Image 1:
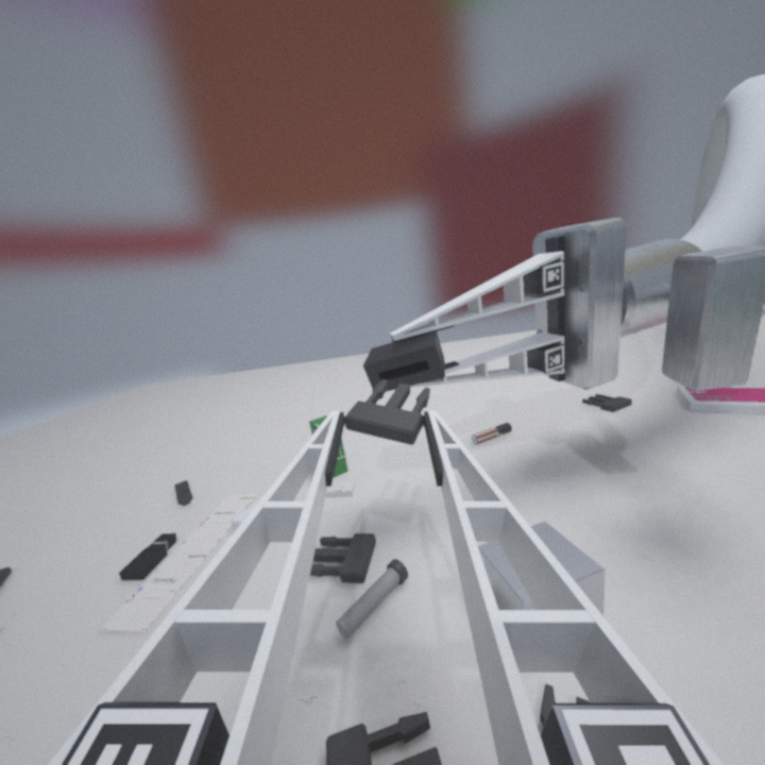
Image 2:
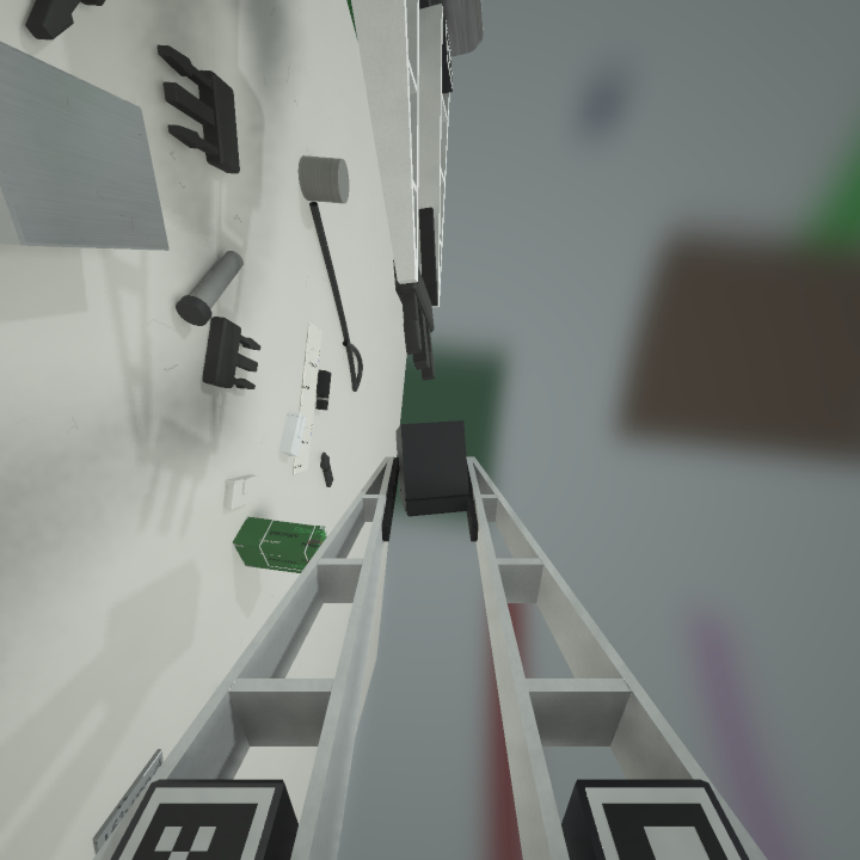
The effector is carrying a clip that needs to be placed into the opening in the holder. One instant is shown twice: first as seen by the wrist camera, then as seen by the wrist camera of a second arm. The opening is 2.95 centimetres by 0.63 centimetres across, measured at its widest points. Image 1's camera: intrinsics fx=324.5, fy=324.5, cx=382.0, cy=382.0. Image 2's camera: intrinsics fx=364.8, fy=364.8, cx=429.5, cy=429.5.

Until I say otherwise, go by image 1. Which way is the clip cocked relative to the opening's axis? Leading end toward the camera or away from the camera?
Toward
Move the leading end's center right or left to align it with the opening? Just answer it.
Left
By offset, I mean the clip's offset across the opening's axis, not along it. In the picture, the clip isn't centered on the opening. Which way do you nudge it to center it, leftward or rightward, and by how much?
Leftward, 3 mm
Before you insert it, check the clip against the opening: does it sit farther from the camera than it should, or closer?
Closer
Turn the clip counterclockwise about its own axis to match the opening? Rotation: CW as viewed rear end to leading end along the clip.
Yes
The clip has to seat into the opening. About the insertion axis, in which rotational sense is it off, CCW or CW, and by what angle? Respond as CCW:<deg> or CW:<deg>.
CW:19
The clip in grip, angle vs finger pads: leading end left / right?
Right
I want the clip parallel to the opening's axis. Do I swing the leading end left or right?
Left
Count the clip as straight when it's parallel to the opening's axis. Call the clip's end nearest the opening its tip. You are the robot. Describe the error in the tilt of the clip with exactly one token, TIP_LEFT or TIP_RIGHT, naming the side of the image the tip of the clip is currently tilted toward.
TIP_RIGHT
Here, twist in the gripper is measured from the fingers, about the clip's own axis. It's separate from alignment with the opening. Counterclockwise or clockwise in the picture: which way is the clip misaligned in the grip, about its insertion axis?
counterclockwise
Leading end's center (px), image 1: (405, 387)
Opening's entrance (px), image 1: (403, 371)
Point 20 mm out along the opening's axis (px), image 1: (399, 387)
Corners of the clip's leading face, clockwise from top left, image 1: (382, 379), (430, 387), (429, 396), (382, 387)
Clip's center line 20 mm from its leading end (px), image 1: (391, 409)
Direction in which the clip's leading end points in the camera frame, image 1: [0.38, -0.49, 0.78]
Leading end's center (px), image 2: (421, 366)
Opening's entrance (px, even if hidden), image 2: (424, 426)
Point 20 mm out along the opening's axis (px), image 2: (421, 373)
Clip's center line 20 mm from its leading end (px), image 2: (417, 318)
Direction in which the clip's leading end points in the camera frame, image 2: [0.09, 0.95, -0.29]
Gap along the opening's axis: 22 mm
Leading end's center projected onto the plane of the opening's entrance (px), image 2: (426, 426)
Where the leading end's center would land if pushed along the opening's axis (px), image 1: (409, 369)
